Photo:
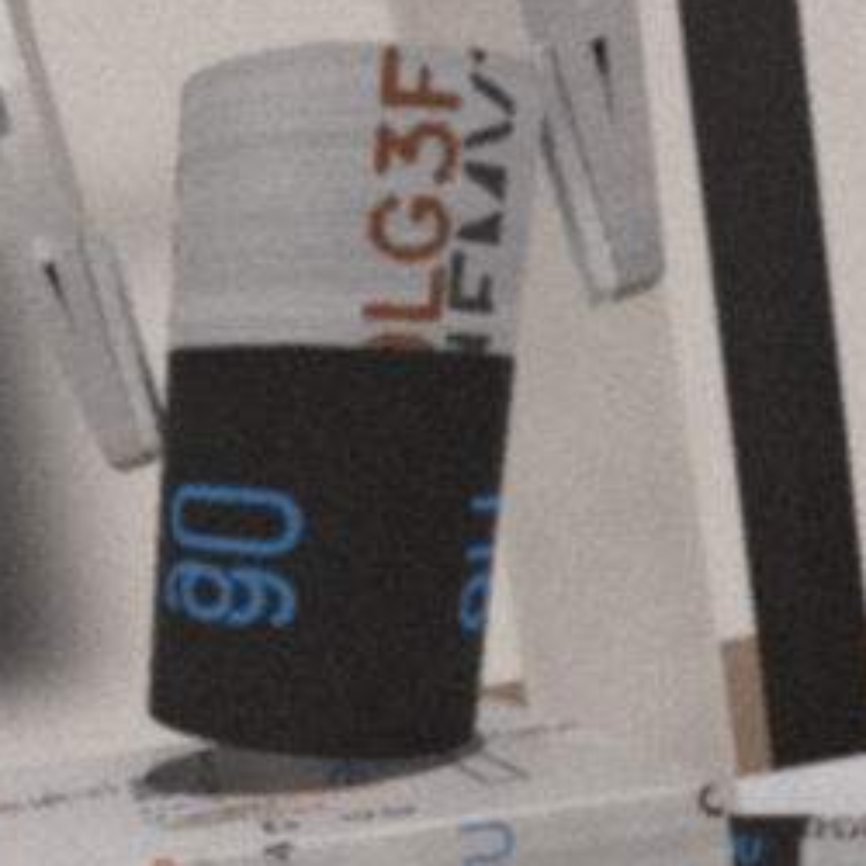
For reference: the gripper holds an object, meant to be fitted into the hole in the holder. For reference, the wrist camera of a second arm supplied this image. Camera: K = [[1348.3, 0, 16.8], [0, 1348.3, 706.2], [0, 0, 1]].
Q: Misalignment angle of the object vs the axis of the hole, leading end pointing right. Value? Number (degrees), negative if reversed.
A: -11

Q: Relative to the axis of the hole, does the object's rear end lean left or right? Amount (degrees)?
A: right, 11°

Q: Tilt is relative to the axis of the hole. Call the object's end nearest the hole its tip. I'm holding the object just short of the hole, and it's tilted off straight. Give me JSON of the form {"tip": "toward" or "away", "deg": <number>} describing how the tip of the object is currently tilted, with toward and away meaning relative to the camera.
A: {"tip": "away", "deg": 3}

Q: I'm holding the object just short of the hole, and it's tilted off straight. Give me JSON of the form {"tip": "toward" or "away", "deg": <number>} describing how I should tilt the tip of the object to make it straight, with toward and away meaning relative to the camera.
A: {"tip": "toward", "deg": 3}
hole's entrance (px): (309, 757)
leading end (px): (306, 722)
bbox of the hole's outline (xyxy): [142, 724, 486, 797]
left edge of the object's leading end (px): (147, 710)
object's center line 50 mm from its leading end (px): (348, 210)
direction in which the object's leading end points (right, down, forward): [-0.03, 0.98, 0.21]
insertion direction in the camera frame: [0.15, 0.98, 0.12]
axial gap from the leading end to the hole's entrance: 3 mm
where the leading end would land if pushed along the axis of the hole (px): (310, 753)
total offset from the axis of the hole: 2 mm
